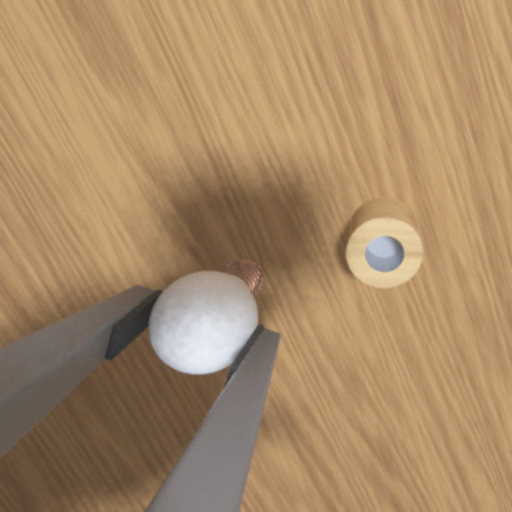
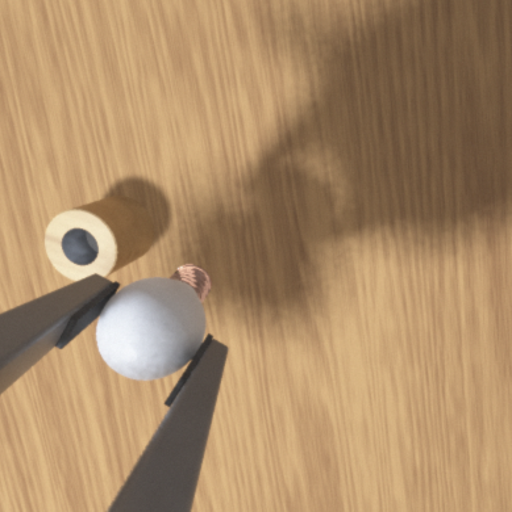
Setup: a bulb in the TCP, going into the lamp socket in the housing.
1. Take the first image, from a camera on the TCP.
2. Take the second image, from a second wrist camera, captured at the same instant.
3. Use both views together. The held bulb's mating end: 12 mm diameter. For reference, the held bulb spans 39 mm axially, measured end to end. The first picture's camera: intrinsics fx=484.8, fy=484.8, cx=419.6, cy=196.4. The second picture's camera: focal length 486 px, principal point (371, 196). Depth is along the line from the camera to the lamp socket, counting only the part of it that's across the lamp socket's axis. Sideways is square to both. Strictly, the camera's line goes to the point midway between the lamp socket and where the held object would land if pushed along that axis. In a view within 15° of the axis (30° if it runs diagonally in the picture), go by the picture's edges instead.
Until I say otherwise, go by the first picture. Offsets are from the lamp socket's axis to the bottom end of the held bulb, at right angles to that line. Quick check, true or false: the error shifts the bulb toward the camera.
False
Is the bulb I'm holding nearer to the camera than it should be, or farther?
It's farther than it should be.
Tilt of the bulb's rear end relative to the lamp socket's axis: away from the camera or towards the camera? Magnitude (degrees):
0°
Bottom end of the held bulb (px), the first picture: (244, 276)
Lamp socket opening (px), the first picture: (384, 254)
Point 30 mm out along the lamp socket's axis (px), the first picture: (387, 299)
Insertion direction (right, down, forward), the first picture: [-0.09, -0.29, 0.95]
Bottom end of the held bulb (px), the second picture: (192, 282)
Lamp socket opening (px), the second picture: (79, 246)
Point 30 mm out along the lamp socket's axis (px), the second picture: (1, 280)
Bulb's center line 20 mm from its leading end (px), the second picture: (164, 314)
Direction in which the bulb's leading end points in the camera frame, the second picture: [0.01, -0.25, 0.97]
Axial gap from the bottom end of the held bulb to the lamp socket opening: 8.7 mm
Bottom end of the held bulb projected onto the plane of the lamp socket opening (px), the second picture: (205, 271)
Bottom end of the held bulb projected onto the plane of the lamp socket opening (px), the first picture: (251, 264)
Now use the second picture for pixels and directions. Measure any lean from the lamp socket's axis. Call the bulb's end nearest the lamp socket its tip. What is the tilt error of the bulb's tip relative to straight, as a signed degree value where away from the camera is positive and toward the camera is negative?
+3°
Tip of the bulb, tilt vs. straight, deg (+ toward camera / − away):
-3°
